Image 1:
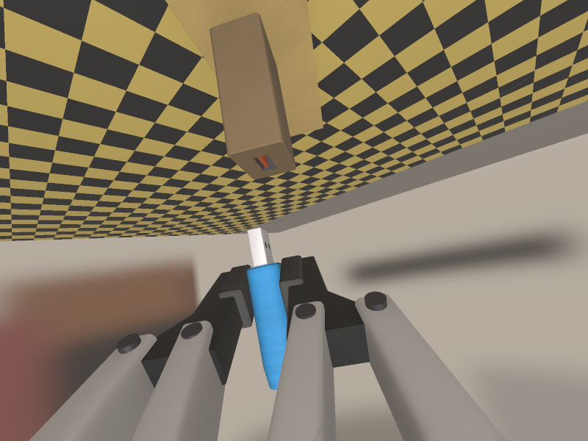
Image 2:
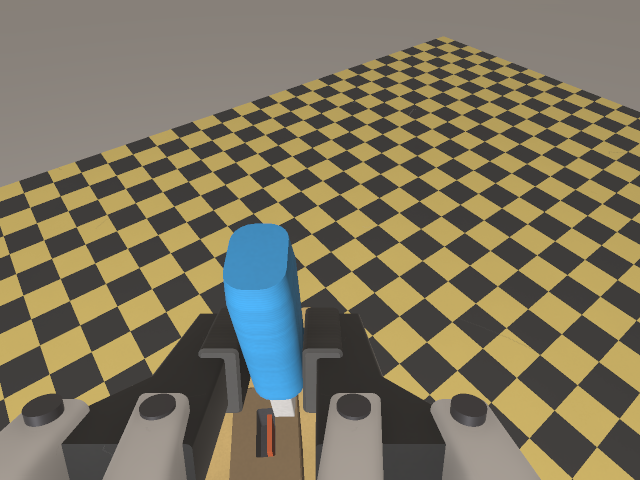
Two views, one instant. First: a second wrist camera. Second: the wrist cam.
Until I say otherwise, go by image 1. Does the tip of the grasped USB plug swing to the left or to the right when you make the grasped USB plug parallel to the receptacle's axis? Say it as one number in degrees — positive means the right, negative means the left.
1.9

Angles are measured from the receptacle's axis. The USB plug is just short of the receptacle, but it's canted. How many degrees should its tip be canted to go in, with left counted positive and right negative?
-1.9°

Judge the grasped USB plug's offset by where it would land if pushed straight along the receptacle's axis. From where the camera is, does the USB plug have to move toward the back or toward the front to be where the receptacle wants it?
front

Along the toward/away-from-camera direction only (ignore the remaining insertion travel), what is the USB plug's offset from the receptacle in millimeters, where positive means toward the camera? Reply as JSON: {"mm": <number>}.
{"mm": -2}

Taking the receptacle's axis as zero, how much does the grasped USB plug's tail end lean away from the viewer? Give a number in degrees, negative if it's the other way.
-0.8

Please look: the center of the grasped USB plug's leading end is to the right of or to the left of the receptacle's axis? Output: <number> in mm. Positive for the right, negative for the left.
-6

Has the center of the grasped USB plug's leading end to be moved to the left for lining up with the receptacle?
No

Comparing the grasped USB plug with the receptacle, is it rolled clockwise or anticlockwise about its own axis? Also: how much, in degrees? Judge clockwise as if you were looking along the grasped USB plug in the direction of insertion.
Clockwise, 5.0°
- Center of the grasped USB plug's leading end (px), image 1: (257, 230)
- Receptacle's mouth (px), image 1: (266, 163)
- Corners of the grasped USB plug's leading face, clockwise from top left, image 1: (246, 230), (260, 226), (267, 231), (255, 234)
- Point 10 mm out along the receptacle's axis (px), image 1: (270, 190)
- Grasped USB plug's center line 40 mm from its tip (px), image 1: (281, 354)
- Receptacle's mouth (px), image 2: (265, 431)
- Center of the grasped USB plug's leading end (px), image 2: (286, 390)
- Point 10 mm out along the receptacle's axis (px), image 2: (262, 417)
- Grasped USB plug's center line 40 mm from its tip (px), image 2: (263, 282)
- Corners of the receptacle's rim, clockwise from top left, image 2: (256, 409), (275, 407), (275, 456), (255, 457)
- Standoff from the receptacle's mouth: 23 mm
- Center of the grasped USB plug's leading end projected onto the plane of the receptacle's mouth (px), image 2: (291, 428)
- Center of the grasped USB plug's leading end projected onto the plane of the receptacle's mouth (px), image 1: (248, 168)

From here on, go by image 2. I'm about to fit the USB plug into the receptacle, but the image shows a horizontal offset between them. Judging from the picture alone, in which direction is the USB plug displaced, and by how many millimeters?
Right, 7 mm.

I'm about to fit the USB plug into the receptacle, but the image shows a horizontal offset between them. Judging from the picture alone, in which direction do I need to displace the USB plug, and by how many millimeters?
Left, 7 mm.
